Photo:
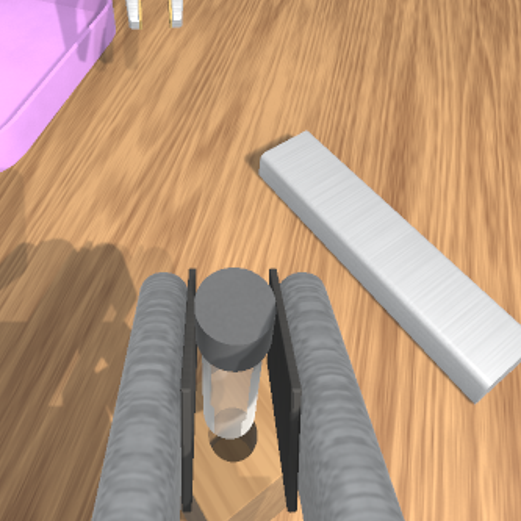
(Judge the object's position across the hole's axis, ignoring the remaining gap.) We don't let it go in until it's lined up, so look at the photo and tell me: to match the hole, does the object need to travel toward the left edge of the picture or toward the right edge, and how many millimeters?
Toward the right edge, 1 mm
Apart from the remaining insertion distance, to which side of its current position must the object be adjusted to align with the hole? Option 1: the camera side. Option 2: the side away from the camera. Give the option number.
2
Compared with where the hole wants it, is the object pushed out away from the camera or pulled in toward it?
Pulled in
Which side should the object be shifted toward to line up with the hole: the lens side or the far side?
the far side
